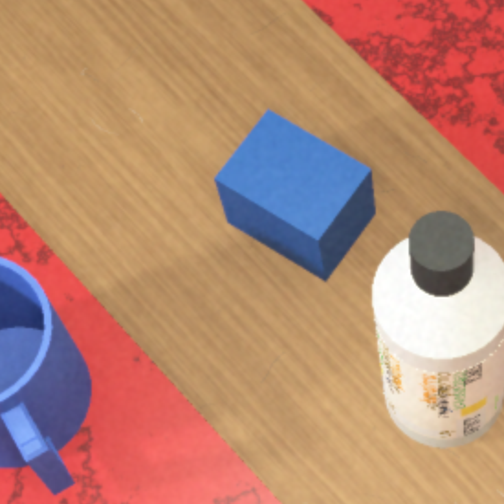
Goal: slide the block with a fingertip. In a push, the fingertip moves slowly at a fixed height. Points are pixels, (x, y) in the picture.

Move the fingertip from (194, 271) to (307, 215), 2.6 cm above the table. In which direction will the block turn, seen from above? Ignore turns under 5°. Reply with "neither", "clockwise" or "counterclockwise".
counterclockwise
